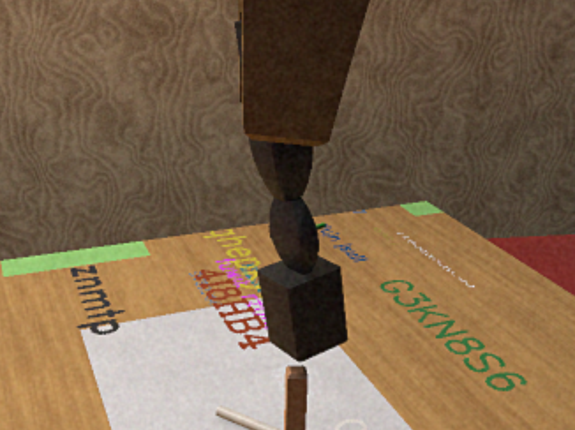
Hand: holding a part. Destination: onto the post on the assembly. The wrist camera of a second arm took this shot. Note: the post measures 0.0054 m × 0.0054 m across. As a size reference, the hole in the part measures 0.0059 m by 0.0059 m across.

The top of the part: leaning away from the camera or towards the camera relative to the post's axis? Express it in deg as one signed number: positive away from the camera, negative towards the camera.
+2
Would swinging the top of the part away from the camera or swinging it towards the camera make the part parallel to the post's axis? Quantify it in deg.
Towards, 2°
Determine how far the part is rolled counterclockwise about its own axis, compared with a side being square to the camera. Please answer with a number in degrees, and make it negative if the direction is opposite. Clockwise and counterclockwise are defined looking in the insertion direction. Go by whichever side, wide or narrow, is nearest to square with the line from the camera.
+30
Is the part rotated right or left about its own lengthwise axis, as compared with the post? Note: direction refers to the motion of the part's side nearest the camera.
Right
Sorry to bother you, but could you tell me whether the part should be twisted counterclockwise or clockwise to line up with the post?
Clockwise
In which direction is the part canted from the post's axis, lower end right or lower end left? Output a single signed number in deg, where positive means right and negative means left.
+9
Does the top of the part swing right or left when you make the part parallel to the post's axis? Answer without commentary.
Right
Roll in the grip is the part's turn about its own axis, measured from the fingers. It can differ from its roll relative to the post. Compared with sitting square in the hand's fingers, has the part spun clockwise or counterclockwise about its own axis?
Counterclockwise
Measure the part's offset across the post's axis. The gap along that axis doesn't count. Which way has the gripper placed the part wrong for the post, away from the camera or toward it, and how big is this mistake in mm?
Away from the camera, 2.3 mm.
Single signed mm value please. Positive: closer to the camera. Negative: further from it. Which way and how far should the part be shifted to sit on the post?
2.3
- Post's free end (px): (296, 369)
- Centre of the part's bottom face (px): (308, 341)
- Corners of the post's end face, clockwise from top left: (287, 365), (304, 364), (306, 373), (289, 374)
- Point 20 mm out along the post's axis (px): (299, 300)
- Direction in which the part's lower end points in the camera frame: [0.14, 0.83, 0.55]
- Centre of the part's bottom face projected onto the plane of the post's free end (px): (307, 364)
